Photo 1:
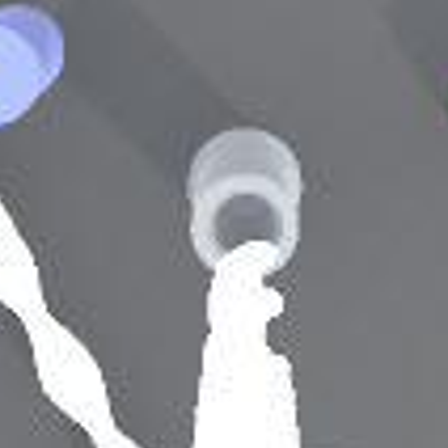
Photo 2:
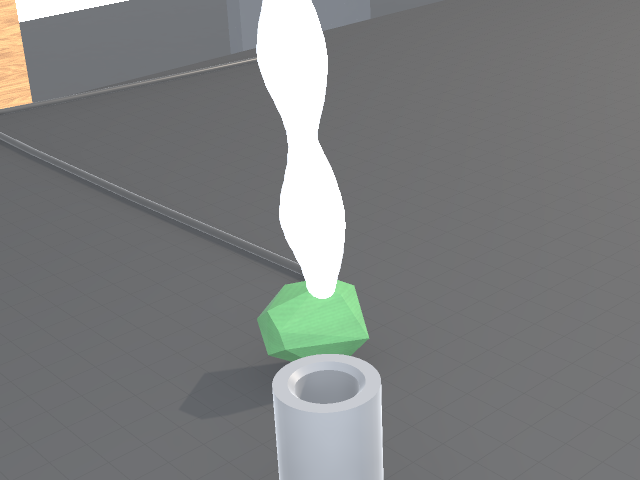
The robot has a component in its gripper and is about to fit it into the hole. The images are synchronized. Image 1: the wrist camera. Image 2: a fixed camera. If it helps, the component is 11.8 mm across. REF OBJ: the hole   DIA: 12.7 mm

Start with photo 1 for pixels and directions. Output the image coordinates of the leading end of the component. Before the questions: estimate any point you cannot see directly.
(246, 261)
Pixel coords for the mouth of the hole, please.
(244, 227)
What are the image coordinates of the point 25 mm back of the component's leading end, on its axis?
(246, 302)
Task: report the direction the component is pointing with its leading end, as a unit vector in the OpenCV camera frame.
[-0.02, 0.02, 1.00]
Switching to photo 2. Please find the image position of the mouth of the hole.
(326, 381)
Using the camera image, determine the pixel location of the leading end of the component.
(320, 284)
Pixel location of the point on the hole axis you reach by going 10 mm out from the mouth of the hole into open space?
(324, 337)
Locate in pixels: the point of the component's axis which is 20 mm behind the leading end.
(308, 184)
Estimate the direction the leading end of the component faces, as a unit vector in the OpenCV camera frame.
[0.11, 0.91, 0.41]
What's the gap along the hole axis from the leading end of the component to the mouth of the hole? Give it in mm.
21 mm
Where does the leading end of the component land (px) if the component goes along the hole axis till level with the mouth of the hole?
(325, 381)
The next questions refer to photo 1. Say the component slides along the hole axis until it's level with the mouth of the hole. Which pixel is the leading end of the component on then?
(245, 226)
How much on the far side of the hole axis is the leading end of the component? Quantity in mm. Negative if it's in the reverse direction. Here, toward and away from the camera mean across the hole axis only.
0
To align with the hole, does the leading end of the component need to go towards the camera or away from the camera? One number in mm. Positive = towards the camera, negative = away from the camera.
0
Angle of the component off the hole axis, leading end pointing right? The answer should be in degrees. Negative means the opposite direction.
0
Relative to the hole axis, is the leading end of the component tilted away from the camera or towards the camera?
away
